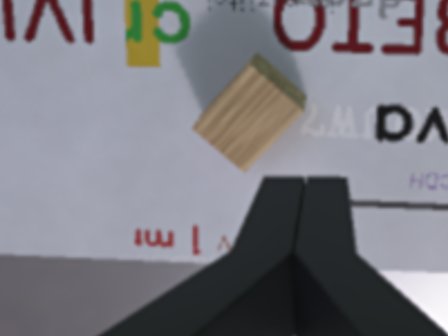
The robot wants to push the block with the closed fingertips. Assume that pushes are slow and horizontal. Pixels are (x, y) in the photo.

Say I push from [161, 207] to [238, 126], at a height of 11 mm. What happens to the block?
It slides along with almost no turn.
